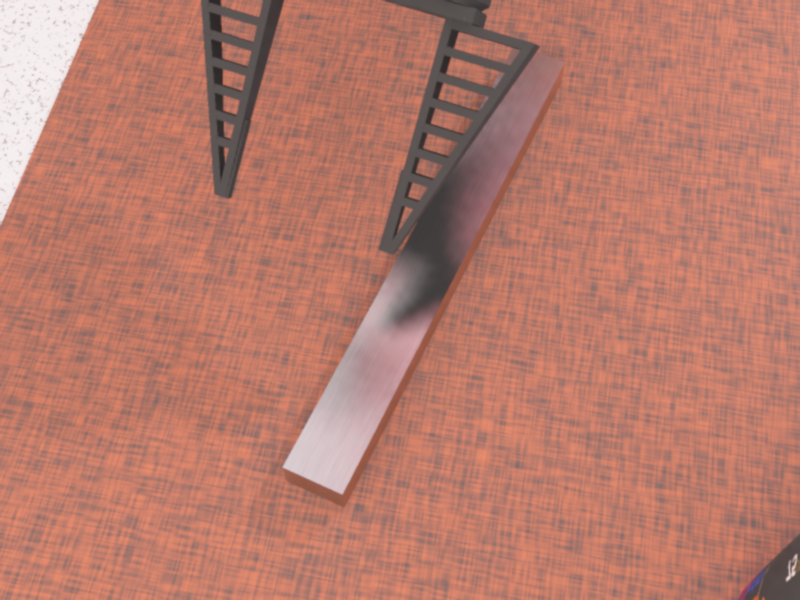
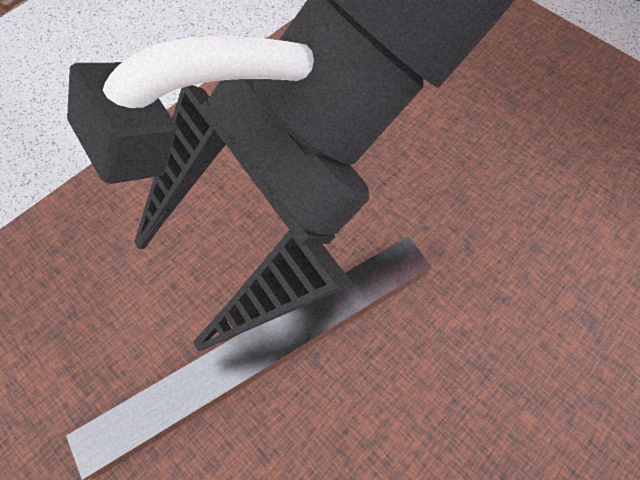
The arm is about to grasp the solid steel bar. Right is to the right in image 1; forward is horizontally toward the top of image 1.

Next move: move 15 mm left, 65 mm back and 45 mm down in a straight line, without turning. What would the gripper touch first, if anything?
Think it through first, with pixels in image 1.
Path of the gripper's tip: (303, 223) to (269, 414)
Height above the table: 48 mm to 2 mm
After 54 mm, a finger hits the solid steel bar at (367, 381).
Answer: The solid steel bar
